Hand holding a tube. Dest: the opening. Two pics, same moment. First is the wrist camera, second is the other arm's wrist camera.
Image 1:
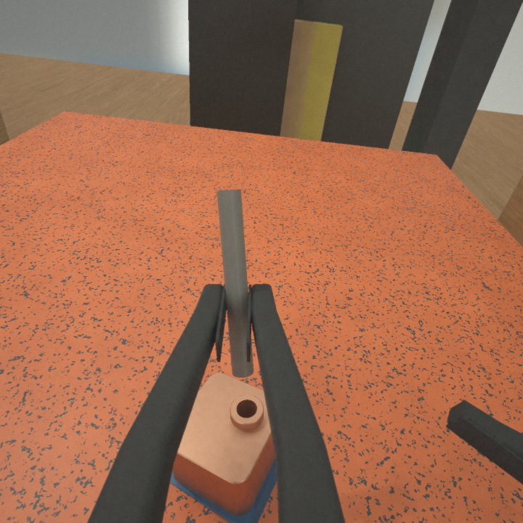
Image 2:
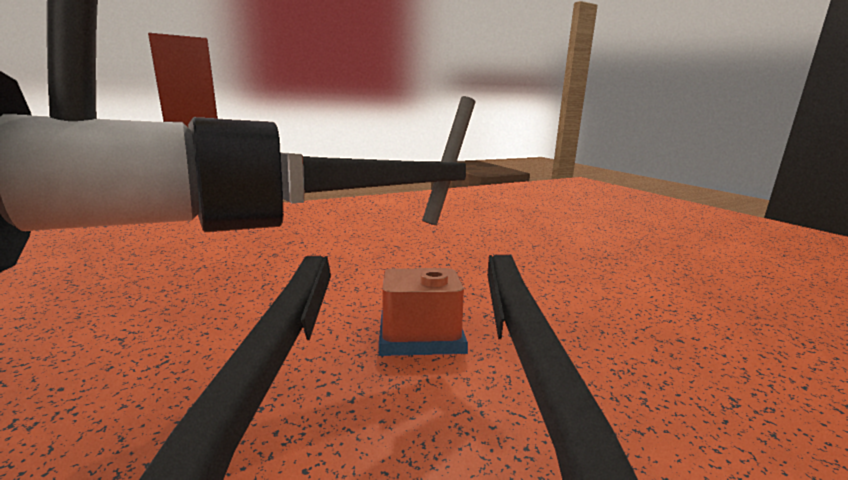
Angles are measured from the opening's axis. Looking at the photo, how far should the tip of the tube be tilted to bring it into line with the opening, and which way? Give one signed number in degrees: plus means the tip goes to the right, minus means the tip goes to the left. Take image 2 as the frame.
16°
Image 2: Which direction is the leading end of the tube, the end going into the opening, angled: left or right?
left
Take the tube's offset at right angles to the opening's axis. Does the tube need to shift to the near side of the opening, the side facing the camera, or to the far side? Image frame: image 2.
far
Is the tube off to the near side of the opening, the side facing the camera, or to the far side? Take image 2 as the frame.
near
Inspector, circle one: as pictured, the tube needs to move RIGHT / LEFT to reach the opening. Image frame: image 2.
Right
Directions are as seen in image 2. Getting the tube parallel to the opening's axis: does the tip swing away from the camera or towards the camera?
Away
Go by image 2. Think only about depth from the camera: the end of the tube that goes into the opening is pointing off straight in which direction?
Toward the camera
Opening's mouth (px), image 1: (246, 408)
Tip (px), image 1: (242, 372)
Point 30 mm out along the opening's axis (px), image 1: (244, 370)
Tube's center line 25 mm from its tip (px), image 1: (239, 322)
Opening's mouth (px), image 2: (434, 274)
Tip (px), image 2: (429, 223)
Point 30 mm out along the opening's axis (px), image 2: (435, 229)
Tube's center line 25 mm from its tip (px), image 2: (441, 186)
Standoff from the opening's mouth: 34 mm
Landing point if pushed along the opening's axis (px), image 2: (428, 275)
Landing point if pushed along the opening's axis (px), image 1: (245, 416)
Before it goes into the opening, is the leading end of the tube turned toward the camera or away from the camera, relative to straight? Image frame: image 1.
toward
